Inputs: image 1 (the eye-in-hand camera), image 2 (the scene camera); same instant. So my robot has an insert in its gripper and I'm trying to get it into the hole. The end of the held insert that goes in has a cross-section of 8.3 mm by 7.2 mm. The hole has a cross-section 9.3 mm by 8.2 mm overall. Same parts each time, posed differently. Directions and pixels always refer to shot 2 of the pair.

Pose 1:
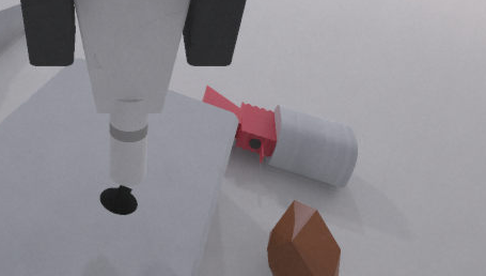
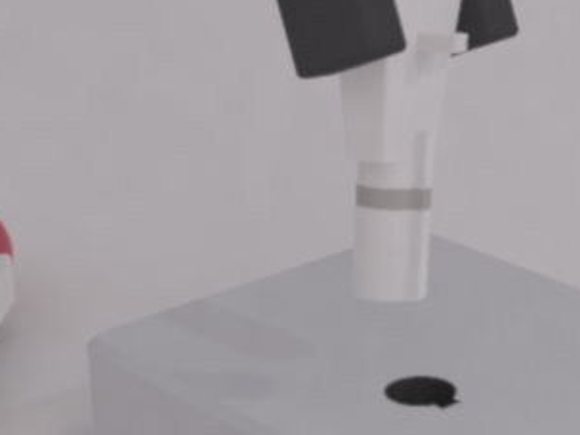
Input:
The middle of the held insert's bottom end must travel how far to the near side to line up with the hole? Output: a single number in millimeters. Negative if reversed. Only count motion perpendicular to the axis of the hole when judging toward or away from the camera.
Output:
3
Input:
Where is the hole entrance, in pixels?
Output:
(420, 391)
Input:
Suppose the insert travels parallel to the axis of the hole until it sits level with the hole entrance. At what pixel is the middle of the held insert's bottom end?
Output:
(385, 381)

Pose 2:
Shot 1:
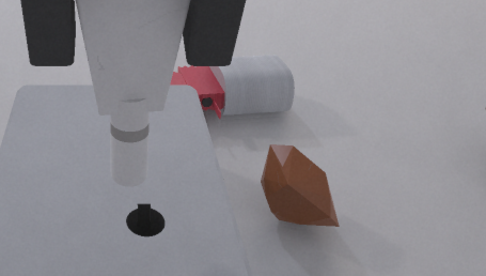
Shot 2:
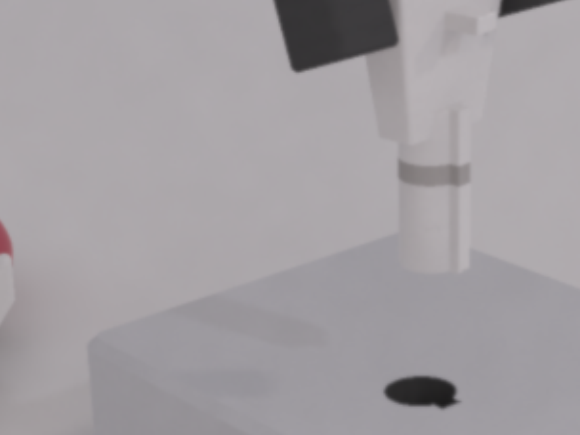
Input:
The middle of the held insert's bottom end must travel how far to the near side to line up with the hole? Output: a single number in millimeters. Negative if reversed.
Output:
4
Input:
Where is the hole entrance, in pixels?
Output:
(420, 391)
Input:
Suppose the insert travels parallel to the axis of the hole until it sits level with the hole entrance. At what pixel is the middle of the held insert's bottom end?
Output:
(432, 375)

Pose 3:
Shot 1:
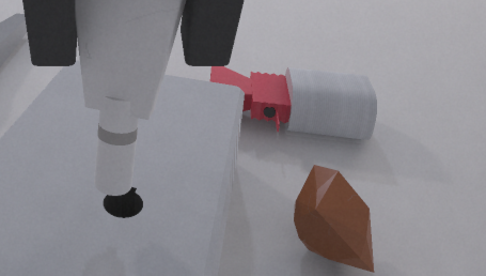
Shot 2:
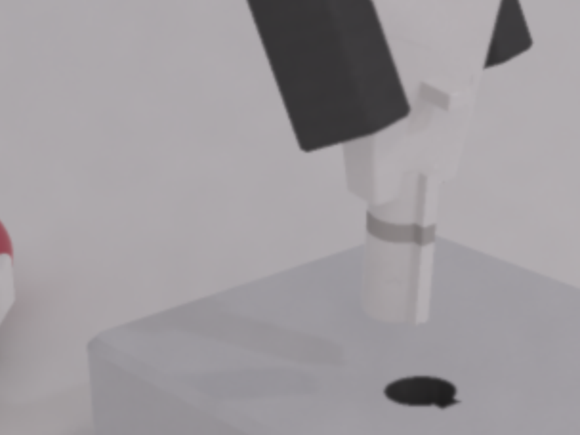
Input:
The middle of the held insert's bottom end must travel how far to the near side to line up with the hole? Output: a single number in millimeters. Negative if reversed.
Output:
4
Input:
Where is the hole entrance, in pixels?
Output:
(420, 391)
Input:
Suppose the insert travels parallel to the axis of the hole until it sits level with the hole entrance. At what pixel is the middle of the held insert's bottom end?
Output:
(394, 375)

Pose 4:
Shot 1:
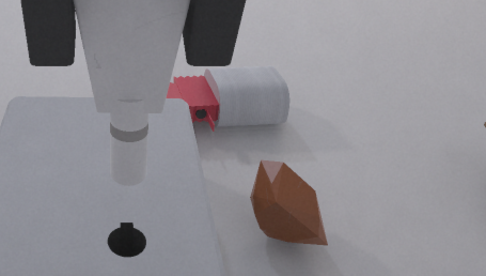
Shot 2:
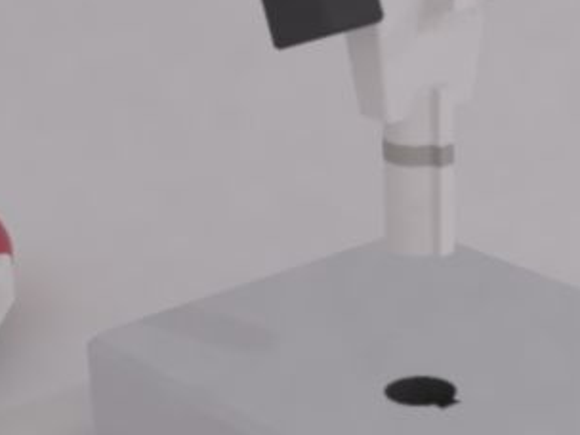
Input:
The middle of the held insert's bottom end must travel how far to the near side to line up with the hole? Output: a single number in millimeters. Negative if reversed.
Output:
0
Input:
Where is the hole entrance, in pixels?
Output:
(420, 391)
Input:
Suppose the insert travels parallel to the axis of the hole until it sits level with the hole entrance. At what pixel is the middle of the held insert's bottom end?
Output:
(420, 391)
